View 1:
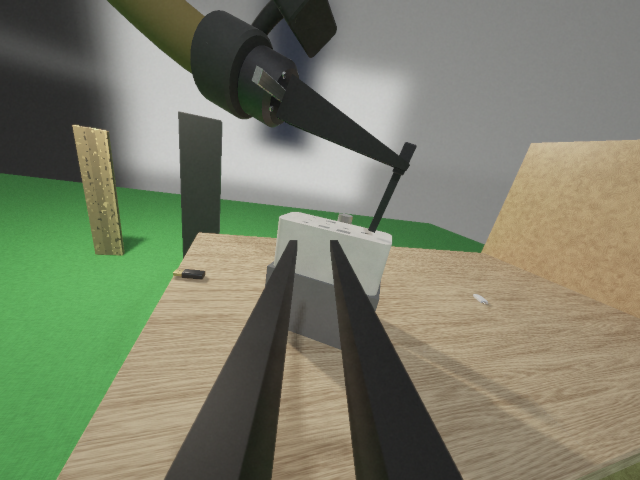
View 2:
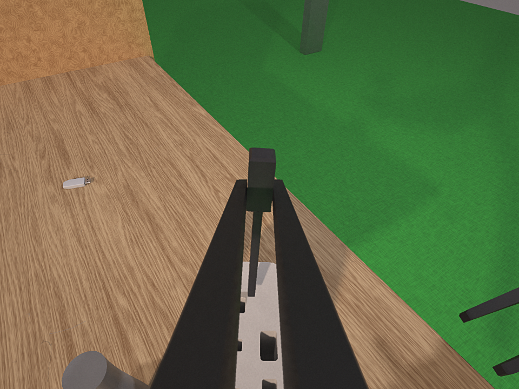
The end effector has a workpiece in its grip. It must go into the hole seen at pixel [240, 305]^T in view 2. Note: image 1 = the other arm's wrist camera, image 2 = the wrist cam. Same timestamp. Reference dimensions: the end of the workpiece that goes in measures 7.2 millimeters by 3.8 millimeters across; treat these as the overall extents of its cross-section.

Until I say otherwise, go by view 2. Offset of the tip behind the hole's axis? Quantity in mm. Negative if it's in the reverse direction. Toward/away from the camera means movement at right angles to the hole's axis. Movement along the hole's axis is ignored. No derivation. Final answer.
5.1
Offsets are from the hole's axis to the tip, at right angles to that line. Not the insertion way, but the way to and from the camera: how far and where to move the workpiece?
5.1 mm closer to the camera
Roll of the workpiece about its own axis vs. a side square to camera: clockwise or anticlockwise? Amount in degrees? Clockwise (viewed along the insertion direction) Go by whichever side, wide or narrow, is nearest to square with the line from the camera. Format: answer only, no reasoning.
3° anticlockwise
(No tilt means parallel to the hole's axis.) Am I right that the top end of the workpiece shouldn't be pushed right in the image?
Yes
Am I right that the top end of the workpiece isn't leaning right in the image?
No
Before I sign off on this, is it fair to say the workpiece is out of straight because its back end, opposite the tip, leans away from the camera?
Yes
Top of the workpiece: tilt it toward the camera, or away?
Toward
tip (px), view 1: (371, 231)
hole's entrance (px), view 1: (365, 233)
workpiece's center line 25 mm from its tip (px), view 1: (382, 207)
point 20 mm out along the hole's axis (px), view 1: (370, 214)
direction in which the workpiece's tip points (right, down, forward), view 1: [-0.30, 0.86, 0.42]
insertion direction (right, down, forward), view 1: [-0.17, 0.92, 0.35]
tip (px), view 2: (251, 291)
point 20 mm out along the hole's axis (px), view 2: (239, 285)
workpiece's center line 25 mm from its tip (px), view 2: (254, 258)
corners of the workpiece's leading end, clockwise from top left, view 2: (247, 285), (255, 285), (254, 297), (247, 296)
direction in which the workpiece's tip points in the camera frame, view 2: [-0.07, 0.81, 0.58]
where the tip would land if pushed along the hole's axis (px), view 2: (251, 295)
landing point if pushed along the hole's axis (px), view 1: (370, 235)
